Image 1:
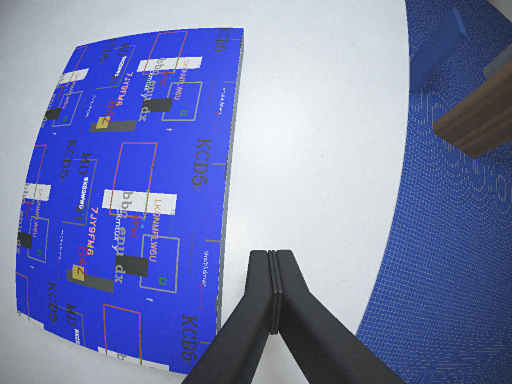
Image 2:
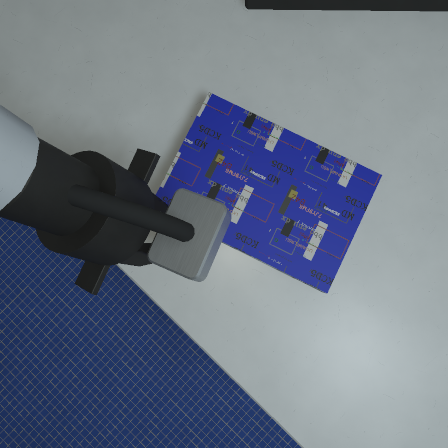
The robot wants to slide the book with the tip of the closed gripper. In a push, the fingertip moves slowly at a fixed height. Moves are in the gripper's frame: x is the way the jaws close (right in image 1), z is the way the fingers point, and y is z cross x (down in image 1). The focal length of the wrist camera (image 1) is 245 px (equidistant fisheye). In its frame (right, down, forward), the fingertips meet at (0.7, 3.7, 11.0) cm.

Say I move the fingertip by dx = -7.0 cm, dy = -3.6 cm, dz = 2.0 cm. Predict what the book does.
It slides along with almost no turn.

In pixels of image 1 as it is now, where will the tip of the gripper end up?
(134, 184)

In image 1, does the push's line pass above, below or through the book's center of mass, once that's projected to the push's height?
Through it

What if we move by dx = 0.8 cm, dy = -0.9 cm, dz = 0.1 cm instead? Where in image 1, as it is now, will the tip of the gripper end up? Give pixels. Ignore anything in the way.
(287, 254)
